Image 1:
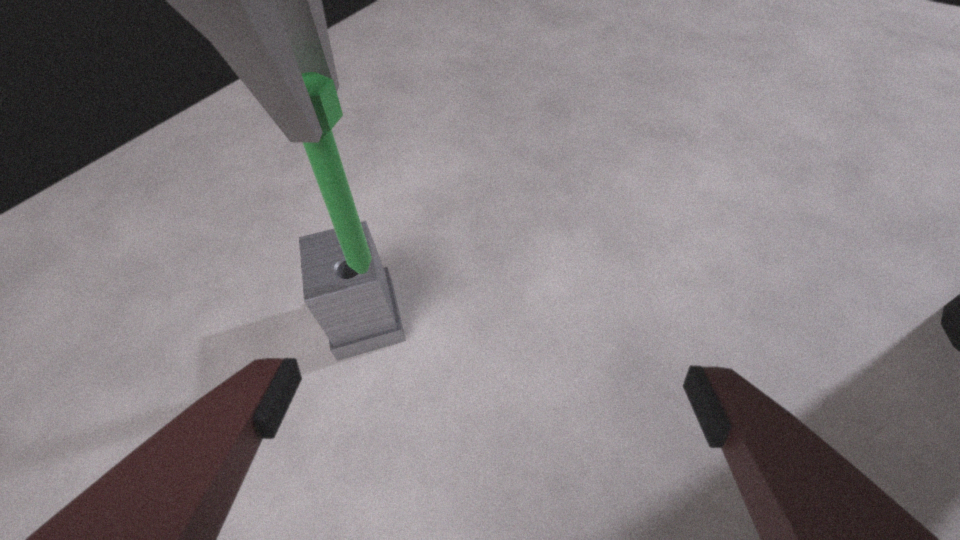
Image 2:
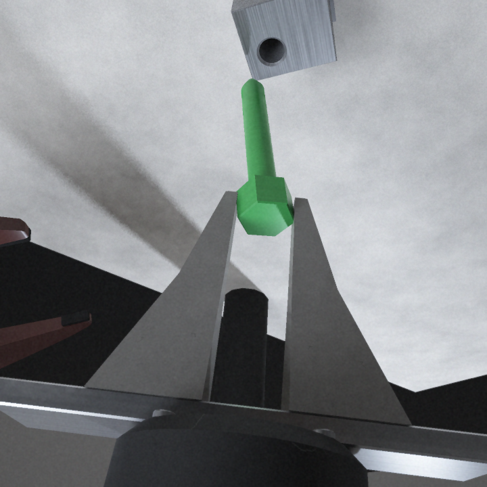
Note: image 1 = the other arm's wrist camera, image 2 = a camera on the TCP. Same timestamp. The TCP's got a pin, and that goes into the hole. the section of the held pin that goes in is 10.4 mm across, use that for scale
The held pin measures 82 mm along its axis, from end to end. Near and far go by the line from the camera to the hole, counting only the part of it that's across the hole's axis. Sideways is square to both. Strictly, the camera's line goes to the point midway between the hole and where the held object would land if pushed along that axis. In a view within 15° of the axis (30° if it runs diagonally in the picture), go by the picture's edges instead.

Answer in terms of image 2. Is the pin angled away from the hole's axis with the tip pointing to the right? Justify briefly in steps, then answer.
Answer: Tip at (251, 83)
50 mm back along its center line: (259, 156)
If it were straight, that would be at (243, 155)
The difference has a component of 16.1 px to the right
At about 2.6 px/mm, that's 16.1 / 2.6 = 6.2 mm
Its tail end leans asin(6.2 / 50) = 7° that way, so its tip points to the left
Final answer: No

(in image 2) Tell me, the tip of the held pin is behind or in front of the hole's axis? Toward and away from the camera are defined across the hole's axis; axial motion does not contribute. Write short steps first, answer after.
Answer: Image 2: tip at (251, 83), hole at (271, 52)
Image 1: tip at (362, 270), hole at (348, 267)
Let g be the gap along the axis, d the offset away from image 2's camera, and s the offset to the right in image 2
s ≈ -7.7 mm
In image 2 it looks 13.3 mm out along the axis: 0.47 g + 0.88 d + 0.04 s = 13.3
In image 1 it looks -3.4 mm out along the axis: 0.66 g - 0.4 d + 0.63 s = -3.4
Solving: g = 8.7 mm, d = 10.8 mm
Final answer: Behind

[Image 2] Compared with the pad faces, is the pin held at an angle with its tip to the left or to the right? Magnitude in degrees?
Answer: Left, 9 degrees
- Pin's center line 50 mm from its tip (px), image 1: (329, 172)
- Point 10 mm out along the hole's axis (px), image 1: (341, 253)
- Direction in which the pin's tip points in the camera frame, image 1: [0.04, 0.69, 0.72]
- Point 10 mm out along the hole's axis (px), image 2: (270, 64)
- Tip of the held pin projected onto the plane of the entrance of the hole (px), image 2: (252, 73)
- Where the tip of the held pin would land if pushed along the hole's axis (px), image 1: (367, 281)

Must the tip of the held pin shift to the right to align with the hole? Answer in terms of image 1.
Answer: No

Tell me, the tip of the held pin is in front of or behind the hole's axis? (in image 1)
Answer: In front
